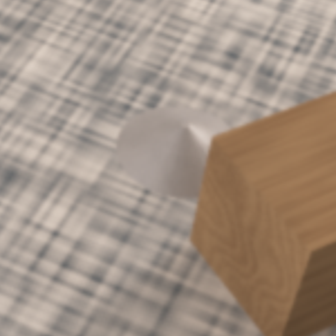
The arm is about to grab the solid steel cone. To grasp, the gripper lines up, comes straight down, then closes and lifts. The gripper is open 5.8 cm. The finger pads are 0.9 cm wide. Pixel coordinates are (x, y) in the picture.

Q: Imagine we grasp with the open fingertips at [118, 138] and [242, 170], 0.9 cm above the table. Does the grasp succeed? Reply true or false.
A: false
